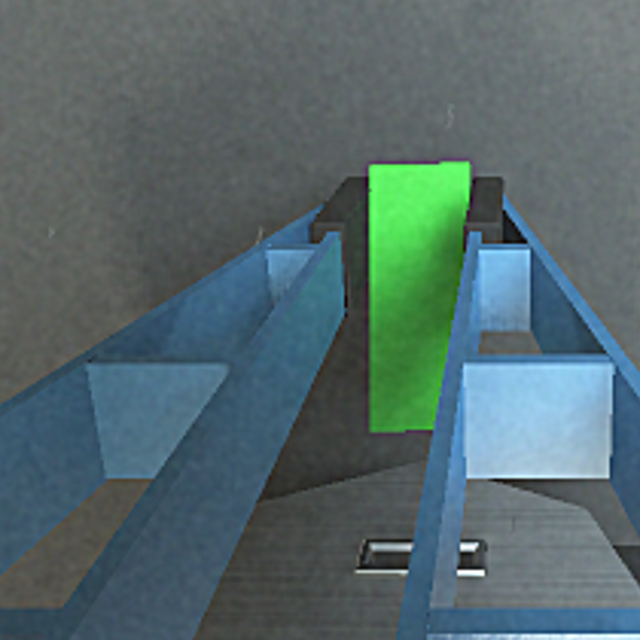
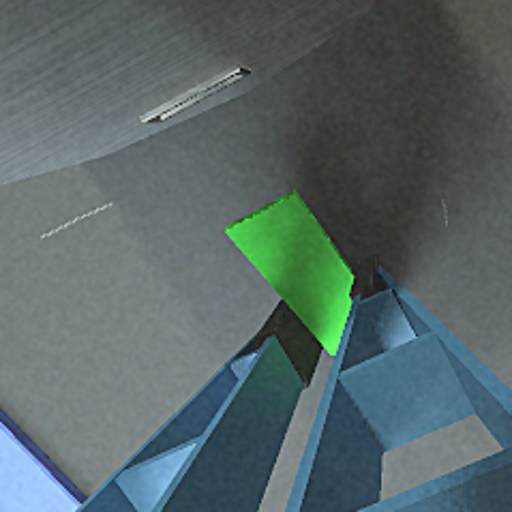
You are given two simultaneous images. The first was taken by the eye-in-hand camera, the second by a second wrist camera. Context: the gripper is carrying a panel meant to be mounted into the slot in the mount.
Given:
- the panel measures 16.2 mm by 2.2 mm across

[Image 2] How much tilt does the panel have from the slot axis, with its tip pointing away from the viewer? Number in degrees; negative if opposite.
-20.2

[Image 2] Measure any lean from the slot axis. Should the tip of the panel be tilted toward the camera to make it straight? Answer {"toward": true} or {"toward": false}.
{"toward": false}

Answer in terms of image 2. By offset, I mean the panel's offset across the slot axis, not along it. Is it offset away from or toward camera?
Away

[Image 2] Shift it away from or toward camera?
Toward

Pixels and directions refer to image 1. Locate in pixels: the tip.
[422, 428]

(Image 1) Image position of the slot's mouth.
[422, 554]

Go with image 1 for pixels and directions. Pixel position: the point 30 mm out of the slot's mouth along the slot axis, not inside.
[415, 396]

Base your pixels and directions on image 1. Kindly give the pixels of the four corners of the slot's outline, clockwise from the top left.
[372, 546], [474, 547], [472, 561], [368, 561]

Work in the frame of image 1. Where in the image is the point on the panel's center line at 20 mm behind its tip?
[421, 301]

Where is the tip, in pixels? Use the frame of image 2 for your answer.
[259, 210]

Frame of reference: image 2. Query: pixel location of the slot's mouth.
[197, 98]

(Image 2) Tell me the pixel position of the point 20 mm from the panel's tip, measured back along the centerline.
[312, 278]

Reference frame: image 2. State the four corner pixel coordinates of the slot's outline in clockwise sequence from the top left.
[155, 118], [234, 76], [239, 77], [162, 118]

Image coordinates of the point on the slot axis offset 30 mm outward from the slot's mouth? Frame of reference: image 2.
[277, 238]

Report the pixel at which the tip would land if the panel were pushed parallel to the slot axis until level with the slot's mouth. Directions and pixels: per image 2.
[196, 100]

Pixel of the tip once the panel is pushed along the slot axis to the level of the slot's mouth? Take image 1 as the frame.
[427, 549]

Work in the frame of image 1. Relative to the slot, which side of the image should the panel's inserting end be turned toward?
Right

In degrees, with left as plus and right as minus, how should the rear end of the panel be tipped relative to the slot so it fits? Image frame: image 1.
+2.0°

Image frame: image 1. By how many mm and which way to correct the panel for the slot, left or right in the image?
0.9 mm left
